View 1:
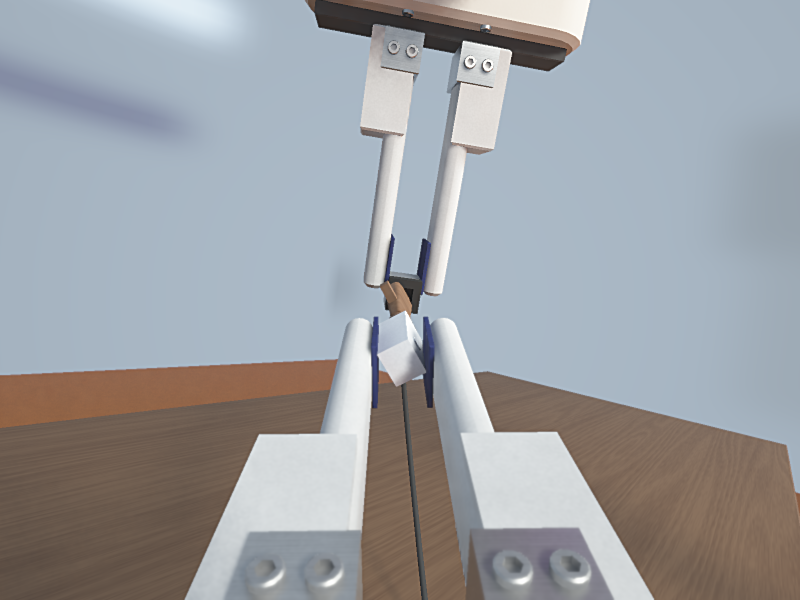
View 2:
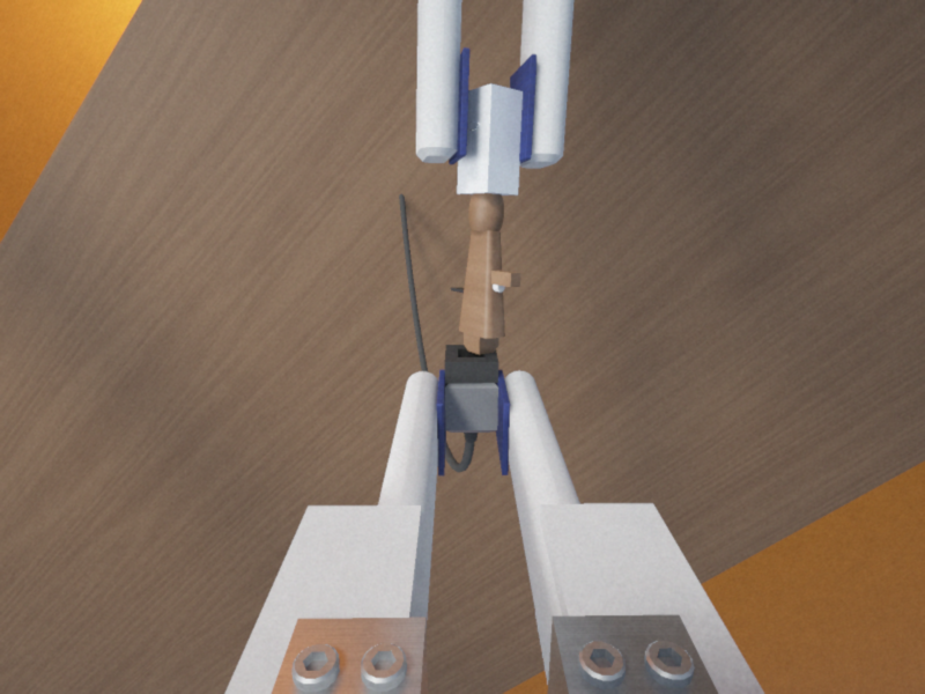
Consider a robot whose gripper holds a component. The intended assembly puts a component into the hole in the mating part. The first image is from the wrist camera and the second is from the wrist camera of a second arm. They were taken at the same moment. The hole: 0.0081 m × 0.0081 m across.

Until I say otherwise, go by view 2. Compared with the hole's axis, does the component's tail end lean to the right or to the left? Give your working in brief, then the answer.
Tip at (480, 351)
50 mm back along its center line: (487, 181)
If it were straight, that would be at (482, 180)
The difference has a component of 6.0 px to the right
At about 3.57 px/mm, that's 6.0 / 3.57 = 1.7 mm
Its tail end leans asin(1.7 / 50) = 2° that way, so its tip points to the left
Answer: right
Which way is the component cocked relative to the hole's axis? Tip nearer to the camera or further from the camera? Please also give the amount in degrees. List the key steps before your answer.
If it were straight, the component would be seen about 70° from end-on
It's seen about 77° from end-on
Its tail end leans 77 - 70 = 7° further from the camera, so its tip points nearer to the camera
Answer: nearer, 7°
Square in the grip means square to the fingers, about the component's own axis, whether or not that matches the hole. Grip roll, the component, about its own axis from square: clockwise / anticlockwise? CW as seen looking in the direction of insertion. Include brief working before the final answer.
Across its tip, its midline runs from (473, 352) to (487, 350)
Square in the fingers, that would run from (471, 351) to (489, 351)
So it's rolled about 28° anticlockwise
Answer: anticlockwise
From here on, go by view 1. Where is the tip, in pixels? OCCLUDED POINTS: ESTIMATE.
(398, 294)
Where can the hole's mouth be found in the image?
(403, 296)
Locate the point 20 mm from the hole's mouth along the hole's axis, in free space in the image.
(407, 305)
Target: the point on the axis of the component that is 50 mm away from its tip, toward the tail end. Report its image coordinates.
(400, 335)
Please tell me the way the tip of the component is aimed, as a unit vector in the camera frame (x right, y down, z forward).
[-0.02, -0.32, 0.95]
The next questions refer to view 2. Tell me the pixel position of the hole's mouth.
(471, 352)
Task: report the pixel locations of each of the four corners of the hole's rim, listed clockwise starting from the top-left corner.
(457, 348), (483, 348), (484, 357), (457, 357)
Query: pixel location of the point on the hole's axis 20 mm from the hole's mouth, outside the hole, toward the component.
(471, 289)
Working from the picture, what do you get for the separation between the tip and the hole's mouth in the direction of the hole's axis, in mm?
0.6 mm
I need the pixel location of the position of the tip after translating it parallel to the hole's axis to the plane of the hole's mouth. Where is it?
(480, 353)
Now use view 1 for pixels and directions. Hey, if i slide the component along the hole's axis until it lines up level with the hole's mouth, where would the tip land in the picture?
(398, 294)
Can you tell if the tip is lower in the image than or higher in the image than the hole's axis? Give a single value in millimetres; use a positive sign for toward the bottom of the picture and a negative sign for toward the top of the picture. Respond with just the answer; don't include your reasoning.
-1.1
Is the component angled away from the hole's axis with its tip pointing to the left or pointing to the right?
right
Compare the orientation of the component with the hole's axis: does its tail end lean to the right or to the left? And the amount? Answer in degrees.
left, 3°
